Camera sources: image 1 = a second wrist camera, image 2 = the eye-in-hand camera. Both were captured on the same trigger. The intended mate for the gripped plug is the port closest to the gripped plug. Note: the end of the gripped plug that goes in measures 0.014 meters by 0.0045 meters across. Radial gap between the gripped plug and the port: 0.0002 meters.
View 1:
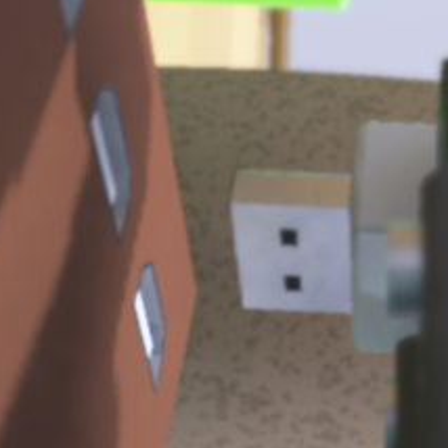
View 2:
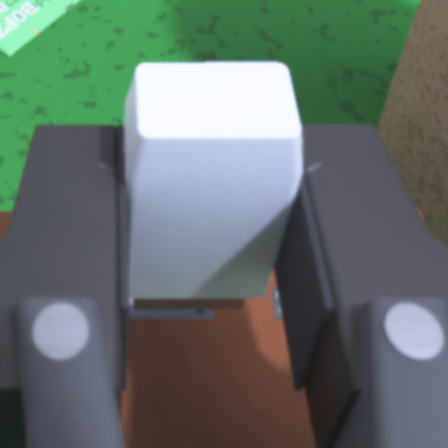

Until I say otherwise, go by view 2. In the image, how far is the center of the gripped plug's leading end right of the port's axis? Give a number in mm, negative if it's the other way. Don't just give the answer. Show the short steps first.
Tip at x=186, y=293, port at x=157, y=296
Gap along the axis ≈ 10.2 mm
Pushed straight in, it lands at x=181, y=326
Its miss has a component of 27.7 px right
Scale that way ≈ 7.18 px/mm
Offset = 27.7 / 7.18 = 3.9 mm
Final answer: 3.9
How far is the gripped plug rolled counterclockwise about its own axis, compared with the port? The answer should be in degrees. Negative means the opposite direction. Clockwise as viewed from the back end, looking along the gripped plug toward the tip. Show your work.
Across its tip, its midline runs from x=132, y=293 to x=240, y=293
Matched to the port, that would run from x=132, y=293 to x=240, y=293
So it's rolled about 0°
Final answer: 0
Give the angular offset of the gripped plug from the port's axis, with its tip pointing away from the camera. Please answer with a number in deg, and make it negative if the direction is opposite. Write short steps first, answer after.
If it were straight, the gripped plug would be seen about 25° from end-on
It's seen about 25° from end-on
Its back end leans 25 - 25 = 0°
Final answer: 0
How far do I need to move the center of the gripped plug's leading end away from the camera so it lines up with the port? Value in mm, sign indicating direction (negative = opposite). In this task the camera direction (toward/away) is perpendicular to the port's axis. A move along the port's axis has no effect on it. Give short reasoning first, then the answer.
View 2: tip at x=186, y=293, port at x=157, y=296
View 1: tip at x=239, y=232, port at x=113, y=157
Let g be the gap along the axis, d the offset away from view 2's camera, and s the offset to the right in view 2
s ≈ 3.9 mm
In view 2 it looks 1.0 mm out along the axis: 0.41 g + 0.91 d - 0.03 s = 1.0
In view 1 it looks 9.9 mm out along the axis: 0.97 g + 0.18 d + 0.17 s = 9.9
Solving: g = 10.1 mm, d = -3.3 mm
Final answer: 3.3
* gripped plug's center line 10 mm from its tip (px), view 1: x=368, y=238
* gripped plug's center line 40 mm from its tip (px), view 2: x=214, y=107
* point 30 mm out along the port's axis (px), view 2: x=168, y=182
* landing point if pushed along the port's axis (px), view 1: x=107, y=226
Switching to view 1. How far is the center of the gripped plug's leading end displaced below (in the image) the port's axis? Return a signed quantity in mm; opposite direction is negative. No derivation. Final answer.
5.2
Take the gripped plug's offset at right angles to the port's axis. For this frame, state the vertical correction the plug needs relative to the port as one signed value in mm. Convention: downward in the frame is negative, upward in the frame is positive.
+5.2 mm
